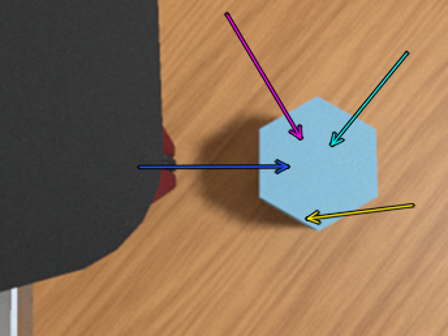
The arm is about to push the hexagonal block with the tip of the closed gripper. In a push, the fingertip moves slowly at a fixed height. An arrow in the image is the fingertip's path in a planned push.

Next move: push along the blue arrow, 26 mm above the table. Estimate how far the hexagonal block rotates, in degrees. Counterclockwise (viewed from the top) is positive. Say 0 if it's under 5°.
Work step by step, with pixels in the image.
The push goes from (139, 167) to (287, 166).
In the image, it goes mostly right.
The center of mass is at (313, 168).
The push's line passes through the center of mass.
Pushing right, through the center of mass, slides it with almost no turn.
Answer: 0
